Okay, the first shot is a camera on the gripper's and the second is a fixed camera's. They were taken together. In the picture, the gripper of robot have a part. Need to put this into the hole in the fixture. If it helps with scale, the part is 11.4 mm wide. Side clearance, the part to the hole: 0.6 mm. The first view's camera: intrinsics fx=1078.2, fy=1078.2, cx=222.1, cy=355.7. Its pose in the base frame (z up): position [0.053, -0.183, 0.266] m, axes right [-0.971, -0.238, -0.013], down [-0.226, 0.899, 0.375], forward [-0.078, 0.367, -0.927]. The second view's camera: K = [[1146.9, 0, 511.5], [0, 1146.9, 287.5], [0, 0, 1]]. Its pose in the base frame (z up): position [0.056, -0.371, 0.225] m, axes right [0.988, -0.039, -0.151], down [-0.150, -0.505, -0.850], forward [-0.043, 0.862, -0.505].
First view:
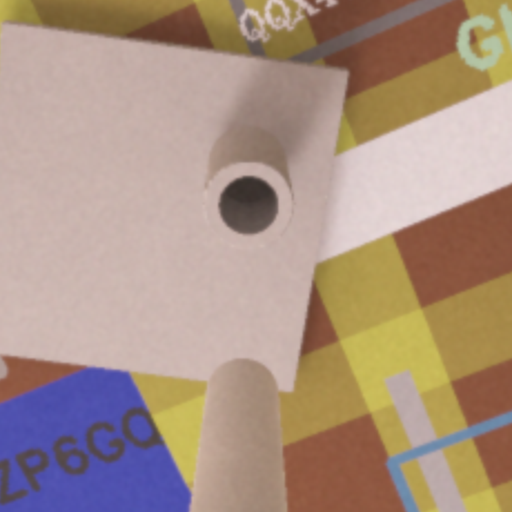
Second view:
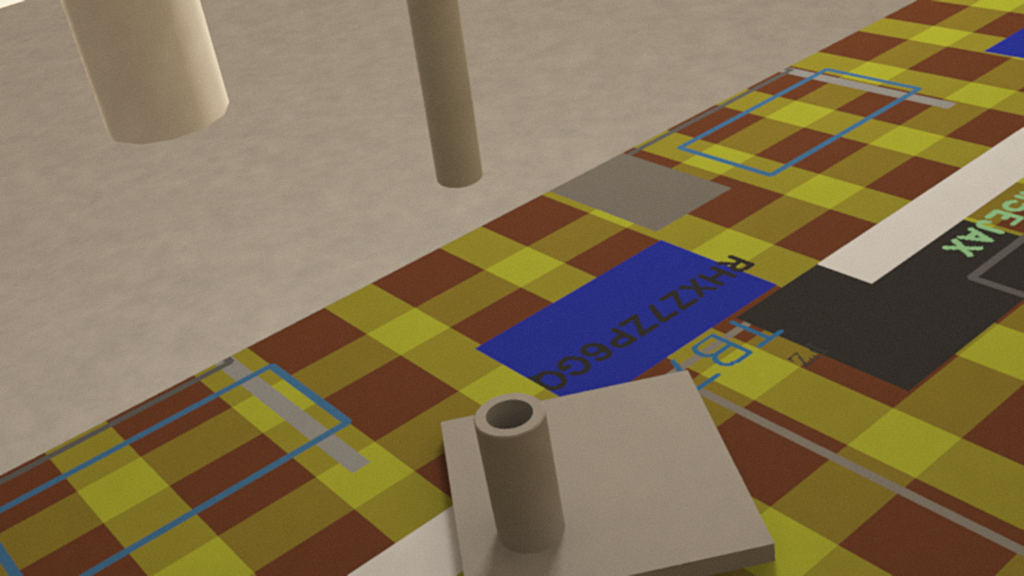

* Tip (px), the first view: (242,392)
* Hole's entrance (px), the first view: (248,205)
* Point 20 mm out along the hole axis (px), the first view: (249,231)
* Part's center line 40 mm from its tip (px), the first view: (239,491)
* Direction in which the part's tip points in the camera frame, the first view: [0.03, -0.27, 0.96]
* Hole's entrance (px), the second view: (509,414)
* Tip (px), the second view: (459,175)
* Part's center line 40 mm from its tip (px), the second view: (435,22)
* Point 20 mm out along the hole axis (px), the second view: (497,350)
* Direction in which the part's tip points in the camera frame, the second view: [0.11, 0.80, 0.59]
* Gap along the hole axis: 62.5 mm
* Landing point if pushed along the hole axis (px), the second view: (499,382)
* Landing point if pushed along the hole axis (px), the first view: (241,273)
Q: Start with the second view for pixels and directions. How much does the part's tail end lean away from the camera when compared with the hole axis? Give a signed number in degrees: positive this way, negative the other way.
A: -6
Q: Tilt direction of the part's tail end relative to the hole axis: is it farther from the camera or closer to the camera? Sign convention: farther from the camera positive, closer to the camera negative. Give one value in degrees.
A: -6
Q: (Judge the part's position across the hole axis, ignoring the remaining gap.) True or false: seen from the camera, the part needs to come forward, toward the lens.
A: True
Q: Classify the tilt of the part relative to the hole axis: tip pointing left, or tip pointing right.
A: Left
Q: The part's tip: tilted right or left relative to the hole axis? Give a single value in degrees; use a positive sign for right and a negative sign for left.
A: -2
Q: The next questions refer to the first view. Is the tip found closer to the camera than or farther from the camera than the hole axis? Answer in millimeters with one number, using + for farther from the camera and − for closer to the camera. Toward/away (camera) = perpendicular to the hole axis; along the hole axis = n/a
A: 14.6
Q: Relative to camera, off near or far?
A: Far
